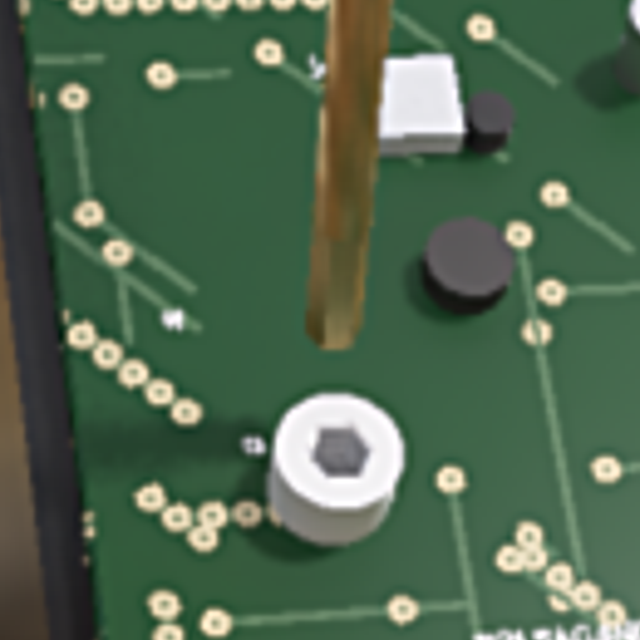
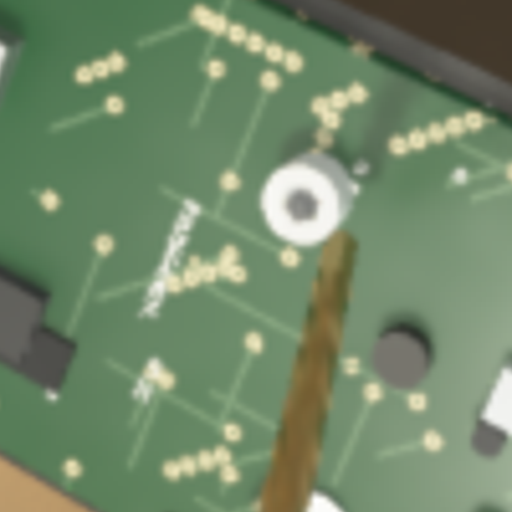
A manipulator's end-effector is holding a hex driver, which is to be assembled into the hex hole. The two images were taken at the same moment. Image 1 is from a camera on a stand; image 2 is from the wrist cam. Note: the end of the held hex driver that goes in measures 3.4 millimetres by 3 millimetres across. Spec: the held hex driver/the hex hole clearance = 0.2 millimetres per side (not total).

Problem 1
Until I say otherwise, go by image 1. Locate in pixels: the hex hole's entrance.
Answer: (339, 451)

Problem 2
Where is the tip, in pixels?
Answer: (332, 332)

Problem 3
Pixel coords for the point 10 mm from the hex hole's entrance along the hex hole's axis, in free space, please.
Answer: (360, 372)

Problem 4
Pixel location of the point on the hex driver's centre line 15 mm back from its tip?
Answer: (347, 158)

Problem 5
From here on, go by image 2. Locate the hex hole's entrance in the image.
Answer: (300, 204)

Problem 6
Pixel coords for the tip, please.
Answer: (341, 245)

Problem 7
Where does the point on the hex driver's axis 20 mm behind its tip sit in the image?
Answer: (322, 333)

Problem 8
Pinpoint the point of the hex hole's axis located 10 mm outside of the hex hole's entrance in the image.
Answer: (268, 236)

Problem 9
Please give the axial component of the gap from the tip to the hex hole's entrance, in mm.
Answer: 4.4

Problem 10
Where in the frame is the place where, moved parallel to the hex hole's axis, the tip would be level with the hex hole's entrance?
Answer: (353, 230)

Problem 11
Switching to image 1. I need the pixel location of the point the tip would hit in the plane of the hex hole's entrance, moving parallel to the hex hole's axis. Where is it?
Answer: (323, 367)

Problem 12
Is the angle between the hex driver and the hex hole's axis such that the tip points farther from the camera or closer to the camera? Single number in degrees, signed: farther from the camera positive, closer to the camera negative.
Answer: -10

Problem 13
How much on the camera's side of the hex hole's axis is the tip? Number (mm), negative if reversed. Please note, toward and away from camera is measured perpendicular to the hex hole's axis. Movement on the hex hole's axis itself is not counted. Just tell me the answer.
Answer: -5.4

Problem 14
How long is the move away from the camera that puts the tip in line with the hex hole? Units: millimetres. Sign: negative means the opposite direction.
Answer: -5.4

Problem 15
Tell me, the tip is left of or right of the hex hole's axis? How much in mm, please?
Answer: 2.2 mm left

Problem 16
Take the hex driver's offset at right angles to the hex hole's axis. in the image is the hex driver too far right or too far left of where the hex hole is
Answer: too far left
